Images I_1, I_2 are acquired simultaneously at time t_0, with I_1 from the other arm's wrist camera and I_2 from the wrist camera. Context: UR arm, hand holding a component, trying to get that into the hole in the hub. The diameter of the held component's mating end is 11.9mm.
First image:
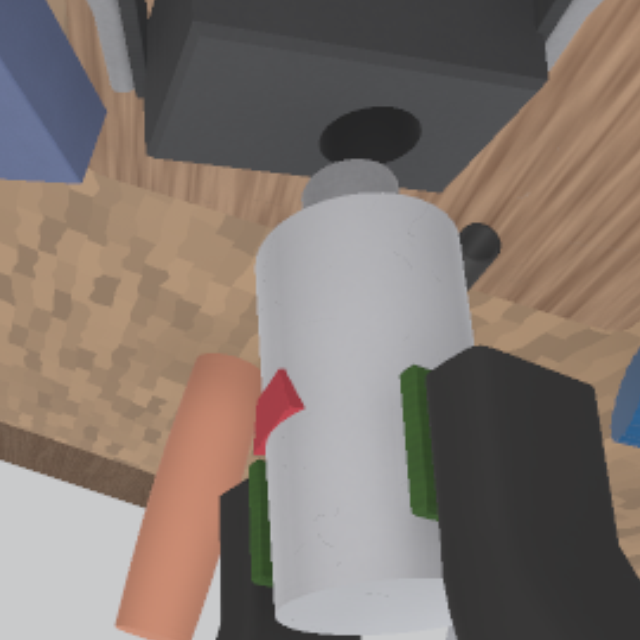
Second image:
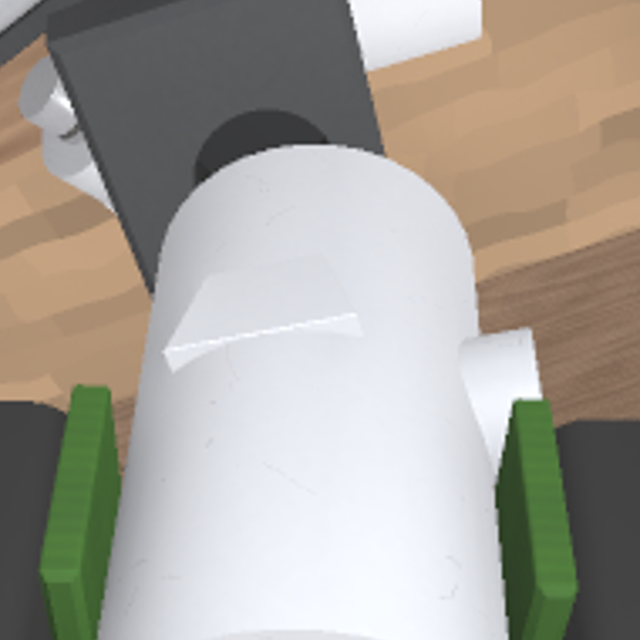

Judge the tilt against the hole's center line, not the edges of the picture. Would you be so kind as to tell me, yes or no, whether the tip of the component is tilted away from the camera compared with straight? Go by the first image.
Yes

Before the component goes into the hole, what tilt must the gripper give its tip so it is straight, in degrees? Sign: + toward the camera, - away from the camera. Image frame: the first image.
+9°

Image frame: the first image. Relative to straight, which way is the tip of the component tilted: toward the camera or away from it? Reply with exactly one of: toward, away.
away

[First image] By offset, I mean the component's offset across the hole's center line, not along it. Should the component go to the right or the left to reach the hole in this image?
The right

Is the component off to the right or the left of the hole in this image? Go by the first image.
The left

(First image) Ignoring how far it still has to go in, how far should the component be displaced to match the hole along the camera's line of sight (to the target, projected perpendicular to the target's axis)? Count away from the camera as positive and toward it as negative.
-2.7 mm
